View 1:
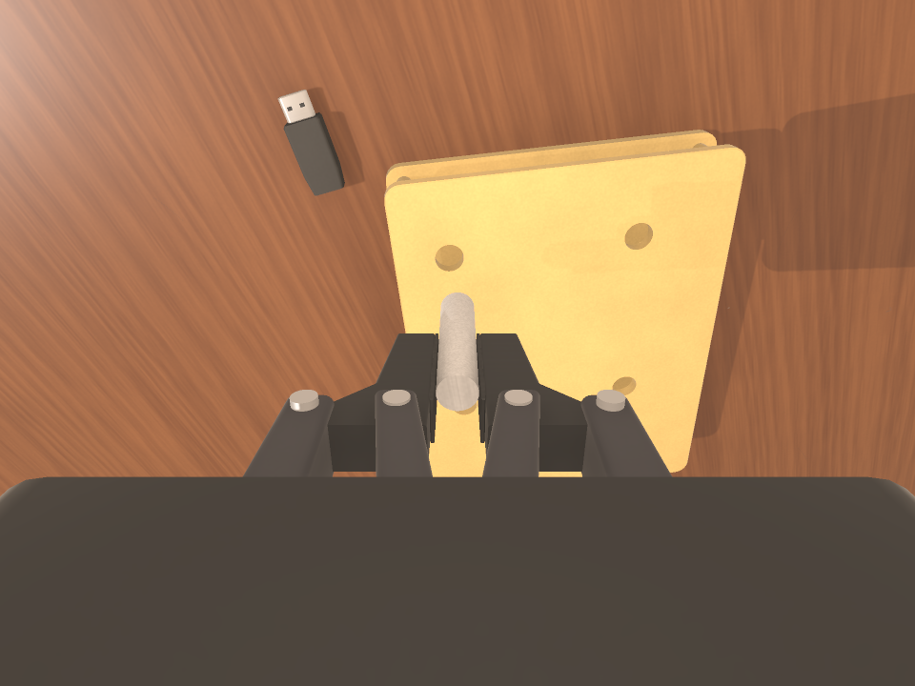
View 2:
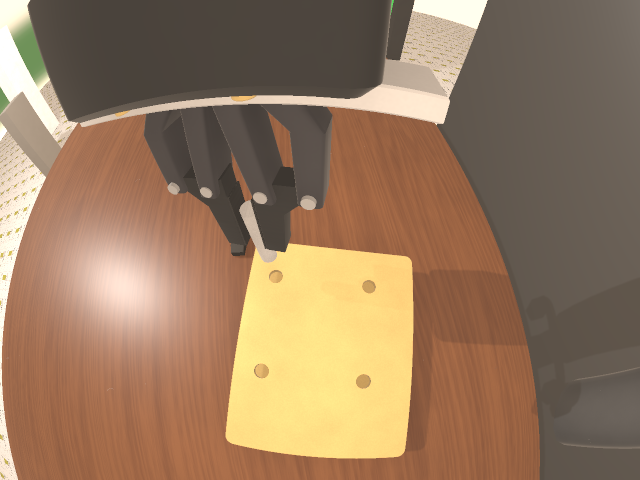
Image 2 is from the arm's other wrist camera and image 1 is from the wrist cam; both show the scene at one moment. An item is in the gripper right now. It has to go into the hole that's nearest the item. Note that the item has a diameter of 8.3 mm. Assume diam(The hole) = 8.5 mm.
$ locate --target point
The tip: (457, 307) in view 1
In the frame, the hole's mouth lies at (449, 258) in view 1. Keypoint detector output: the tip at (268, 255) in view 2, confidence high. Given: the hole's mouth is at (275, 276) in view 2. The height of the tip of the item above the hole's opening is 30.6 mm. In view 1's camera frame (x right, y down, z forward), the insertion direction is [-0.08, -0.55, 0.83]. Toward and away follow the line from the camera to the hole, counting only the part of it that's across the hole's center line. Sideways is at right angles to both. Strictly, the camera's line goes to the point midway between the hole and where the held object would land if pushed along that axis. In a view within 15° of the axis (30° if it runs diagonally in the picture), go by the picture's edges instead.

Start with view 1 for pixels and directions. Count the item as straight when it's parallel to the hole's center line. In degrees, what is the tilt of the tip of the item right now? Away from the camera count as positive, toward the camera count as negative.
+4°
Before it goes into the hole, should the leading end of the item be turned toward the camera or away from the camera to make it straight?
toward
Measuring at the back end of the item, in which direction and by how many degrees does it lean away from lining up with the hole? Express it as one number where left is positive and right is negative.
+4°
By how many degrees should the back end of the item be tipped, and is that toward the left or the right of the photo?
4°, toward the right.
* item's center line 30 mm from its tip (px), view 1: (457, 372)
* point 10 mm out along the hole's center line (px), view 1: (452, 273)
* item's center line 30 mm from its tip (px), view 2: (254, 219)
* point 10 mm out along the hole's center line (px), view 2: (273, 270)
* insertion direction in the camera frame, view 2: [-0.06, 0.45, 0.89]
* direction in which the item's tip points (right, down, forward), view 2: [0.01, 0.52, 0.86]
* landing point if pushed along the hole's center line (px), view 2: (275, 275)
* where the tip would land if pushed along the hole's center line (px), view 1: (449, 256)
